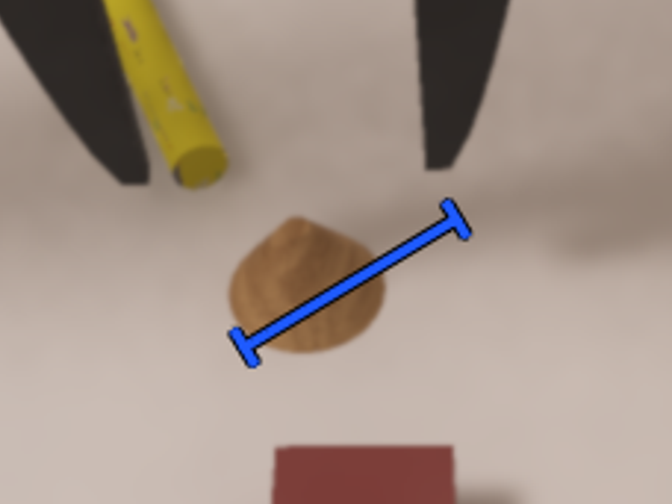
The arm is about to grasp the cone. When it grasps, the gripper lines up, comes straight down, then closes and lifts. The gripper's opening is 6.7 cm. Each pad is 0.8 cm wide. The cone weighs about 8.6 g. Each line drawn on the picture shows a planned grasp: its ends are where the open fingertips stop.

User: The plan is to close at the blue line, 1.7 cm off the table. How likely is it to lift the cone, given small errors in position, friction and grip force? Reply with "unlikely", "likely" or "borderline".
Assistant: unlikely
